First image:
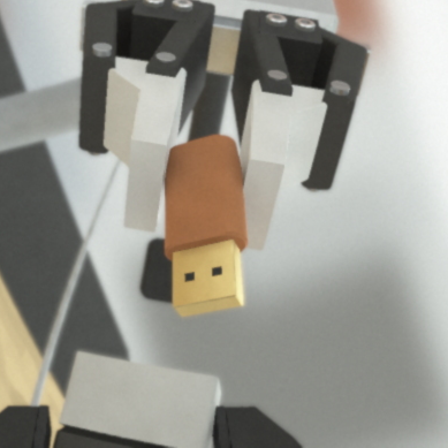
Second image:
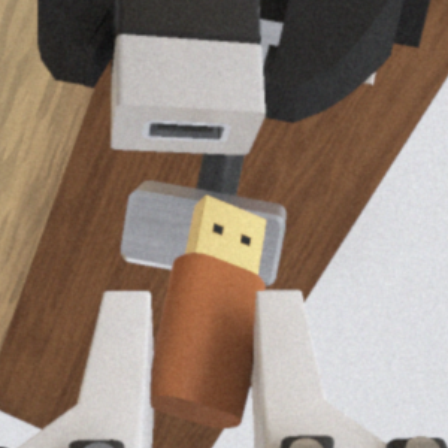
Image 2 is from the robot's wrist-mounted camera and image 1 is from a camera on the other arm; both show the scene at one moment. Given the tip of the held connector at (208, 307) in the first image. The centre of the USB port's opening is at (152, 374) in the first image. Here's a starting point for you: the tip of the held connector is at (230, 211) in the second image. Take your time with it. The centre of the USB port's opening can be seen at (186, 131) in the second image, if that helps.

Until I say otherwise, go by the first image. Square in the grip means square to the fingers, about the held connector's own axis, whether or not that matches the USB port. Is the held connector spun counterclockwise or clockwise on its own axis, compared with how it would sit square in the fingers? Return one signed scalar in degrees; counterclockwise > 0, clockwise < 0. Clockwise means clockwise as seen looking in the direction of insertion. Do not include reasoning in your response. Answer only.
-26
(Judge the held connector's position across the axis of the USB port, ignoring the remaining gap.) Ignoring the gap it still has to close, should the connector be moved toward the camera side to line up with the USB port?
No
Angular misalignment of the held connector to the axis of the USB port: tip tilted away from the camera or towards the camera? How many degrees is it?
towards, 11 deg
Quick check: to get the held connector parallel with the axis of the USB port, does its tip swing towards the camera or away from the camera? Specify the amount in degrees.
away, 11 deg
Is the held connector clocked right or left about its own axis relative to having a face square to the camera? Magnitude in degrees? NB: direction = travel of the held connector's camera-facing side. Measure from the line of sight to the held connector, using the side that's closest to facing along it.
left, 18 deg
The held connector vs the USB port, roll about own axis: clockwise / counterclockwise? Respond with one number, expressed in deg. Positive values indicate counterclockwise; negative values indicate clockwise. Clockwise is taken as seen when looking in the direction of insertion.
-17
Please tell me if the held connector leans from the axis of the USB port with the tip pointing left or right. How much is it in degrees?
right, 11 deg
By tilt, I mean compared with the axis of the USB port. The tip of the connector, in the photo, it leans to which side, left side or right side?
right
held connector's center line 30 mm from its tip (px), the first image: (203, 176)
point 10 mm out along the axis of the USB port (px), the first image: (163, 323)
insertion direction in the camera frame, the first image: [-0.21, 0.83, -0.52]
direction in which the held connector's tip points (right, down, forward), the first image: [-0.02, 0.74, -0.68]
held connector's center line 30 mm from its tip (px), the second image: (202, 372)
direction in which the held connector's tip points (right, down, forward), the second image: [0.11, -0.84, 0.52]
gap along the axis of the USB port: 13.3 mm
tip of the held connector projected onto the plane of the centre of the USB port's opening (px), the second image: (228, 142)
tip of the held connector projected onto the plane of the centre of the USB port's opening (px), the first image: (194, 378)
